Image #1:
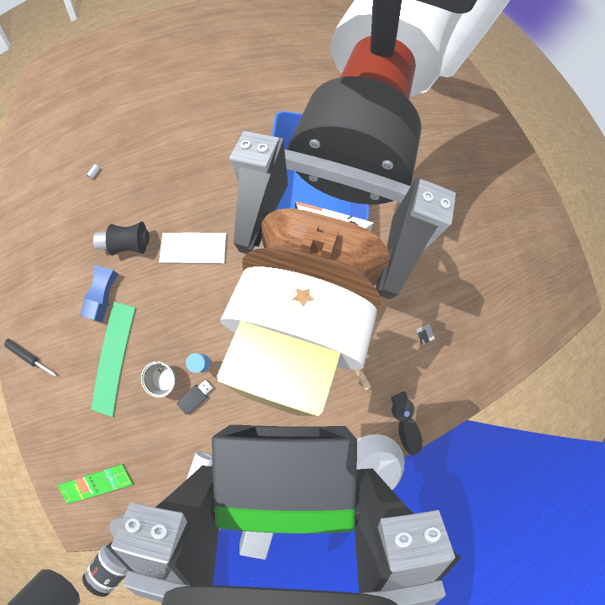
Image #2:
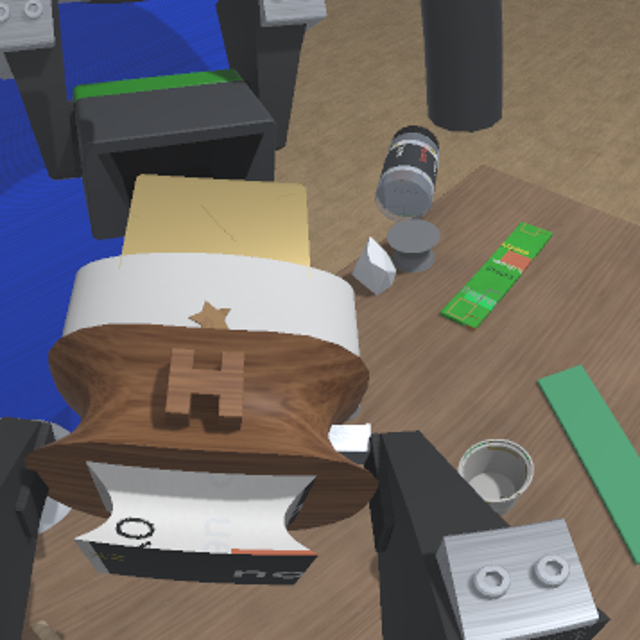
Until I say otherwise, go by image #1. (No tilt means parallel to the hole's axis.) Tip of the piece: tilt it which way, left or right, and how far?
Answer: 19° to the right
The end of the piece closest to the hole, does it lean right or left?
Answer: It leans left.
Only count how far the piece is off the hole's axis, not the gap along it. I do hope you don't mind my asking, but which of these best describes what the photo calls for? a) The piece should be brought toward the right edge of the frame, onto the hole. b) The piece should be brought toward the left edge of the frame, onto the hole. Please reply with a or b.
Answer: a
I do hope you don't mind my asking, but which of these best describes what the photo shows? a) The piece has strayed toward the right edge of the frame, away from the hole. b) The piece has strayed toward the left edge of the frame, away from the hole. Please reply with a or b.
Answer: b
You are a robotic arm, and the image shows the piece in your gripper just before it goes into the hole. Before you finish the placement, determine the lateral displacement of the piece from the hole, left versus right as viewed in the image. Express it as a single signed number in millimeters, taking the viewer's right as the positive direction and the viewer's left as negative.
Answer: -6 mm
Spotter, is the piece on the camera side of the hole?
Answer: No
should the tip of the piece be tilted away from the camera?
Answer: yes
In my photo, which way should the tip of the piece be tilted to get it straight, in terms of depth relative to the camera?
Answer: Away from the camera
